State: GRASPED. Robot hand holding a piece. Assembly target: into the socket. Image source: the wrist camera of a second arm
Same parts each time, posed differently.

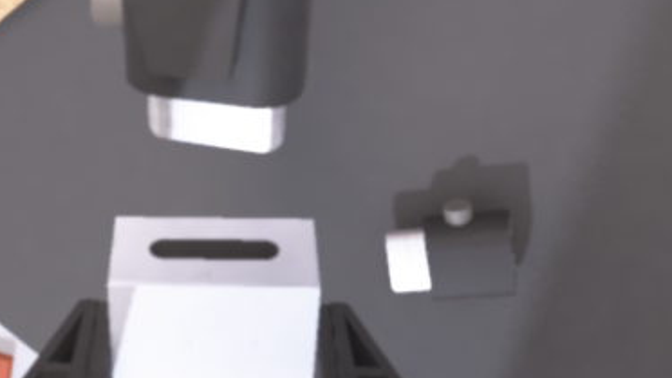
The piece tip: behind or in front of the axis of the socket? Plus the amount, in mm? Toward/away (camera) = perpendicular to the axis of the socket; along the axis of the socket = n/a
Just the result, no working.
0.0 mm
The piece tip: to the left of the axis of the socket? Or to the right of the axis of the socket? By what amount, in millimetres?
Right, 0.1 mm

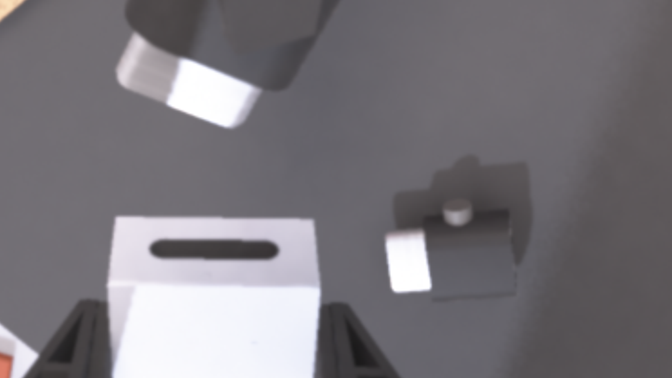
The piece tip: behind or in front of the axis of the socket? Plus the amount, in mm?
Behind, 0.4 mm
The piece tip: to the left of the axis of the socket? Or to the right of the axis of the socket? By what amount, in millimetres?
Left, 4.9 mm
